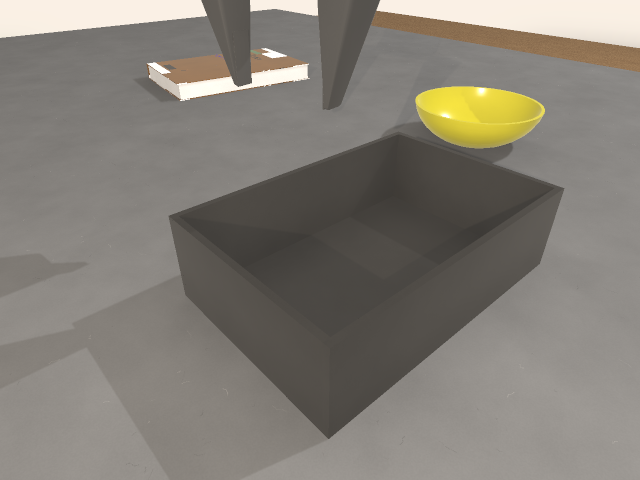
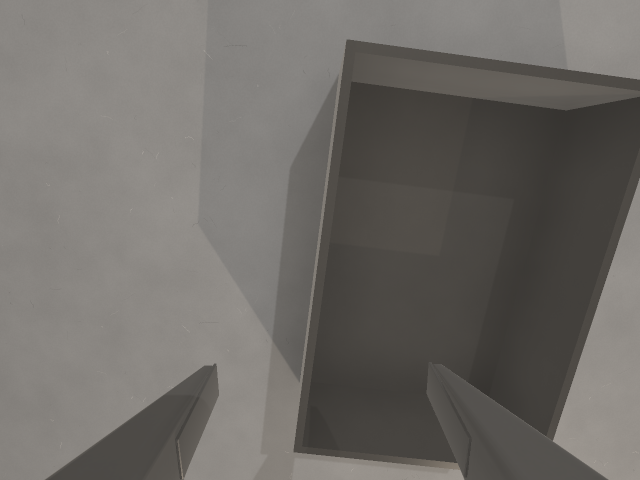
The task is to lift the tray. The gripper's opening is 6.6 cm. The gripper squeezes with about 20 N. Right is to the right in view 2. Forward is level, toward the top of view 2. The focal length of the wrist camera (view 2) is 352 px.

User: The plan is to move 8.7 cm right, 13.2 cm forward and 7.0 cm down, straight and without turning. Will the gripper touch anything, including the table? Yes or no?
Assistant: Yes
